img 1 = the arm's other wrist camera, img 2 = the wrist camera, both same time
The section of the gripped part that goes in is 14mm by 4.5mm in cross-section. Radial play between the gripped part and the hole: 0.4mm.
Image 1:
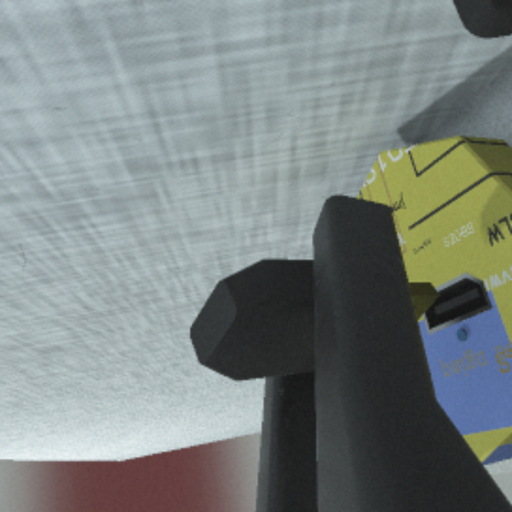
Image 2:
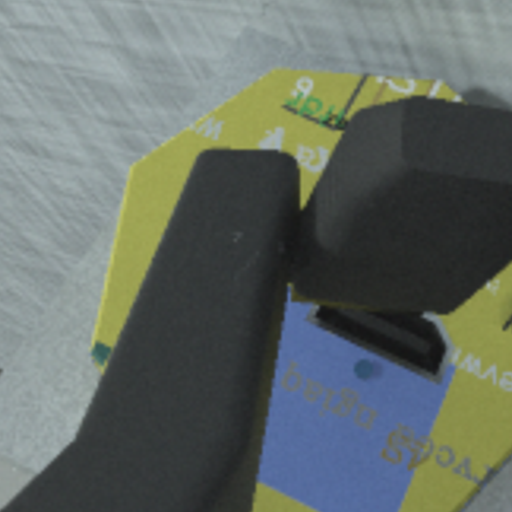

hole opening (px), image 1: x=452, y=302
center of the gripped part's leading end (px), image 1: x=409, y=311
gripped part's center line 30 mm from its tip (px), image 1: x=266, y=319
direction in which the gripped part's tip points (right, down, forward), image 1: [0.80, 0.13, 0.59]
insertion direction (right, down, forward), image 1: [0.89, 0.05, 0.44]
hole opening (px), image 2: x=384, y=324
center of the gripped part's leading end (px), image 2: x=357, y=288
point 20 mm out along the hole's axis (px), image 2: x=402, y=249
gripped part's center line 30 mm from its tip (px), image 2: x=440, y=184
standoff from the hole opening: 6.4 mm
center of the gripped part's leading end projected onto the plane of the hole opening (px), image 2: x=353, y=310
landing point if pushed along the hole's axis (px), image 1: x=438, y=309
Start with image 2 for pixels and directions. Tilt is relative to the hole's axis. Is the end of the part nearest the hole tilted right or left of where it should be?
left
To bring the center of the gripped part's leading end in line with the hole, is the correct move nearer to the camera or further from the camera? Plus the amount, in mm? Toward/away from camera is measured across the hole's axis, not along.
nearer, 0.8 mm
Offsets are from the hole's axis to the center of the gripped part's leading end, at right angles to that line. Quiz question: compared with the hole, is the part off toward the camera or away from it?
Away from it
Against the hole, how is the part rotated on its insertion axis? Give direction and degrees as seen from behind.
Anticlockwise 22°
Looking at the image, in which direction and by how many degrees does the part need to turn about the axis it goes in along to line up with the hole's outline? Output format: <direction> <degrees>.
clockwise 22
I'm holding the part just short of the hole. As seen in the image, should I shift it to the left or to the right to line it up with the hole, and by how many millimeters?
To the right, 3.7 mm
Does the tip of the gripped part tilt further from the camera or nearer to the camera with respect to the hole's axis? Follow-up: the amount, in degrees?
further, 4°
